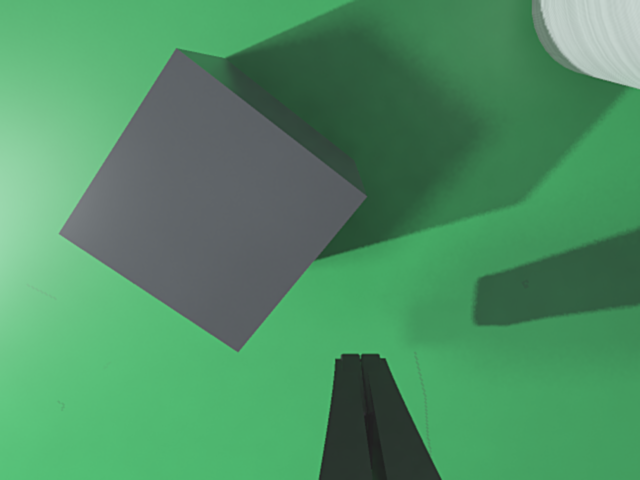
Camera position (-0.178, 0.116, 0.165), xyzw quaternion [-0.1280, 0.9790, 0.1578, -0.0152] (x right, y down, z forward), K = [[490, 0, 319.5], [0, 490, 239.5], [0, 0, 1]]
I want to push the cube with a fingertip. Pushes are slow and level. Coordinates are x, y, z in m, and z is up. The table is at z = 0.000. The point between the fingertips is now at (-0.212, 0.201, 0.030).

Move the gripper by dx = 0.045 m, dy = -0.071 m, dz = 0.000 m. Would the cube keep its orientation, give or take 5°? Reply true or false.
false

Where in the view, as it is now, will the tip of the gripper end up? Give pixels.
(274, 119)

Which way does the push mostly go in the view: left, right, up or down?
up

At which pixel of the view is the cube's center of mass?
(230, 191)

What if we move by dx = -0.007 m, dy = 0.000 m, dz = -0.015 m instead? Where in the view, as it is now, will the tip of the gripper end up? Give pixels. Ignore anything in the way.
(376, 358)

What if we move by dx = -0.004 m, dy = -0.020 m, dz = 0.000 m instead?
(390, 326)
